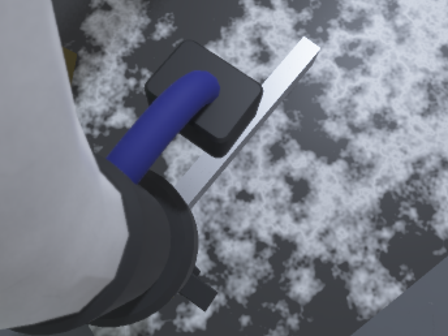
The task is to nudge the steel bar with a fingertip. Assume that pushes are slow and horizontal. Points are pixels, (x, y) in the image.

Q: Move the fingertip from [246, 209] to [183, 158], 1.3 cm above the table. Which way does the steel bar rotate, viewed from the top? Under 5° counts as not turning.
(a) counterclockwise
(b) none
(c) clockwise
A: c
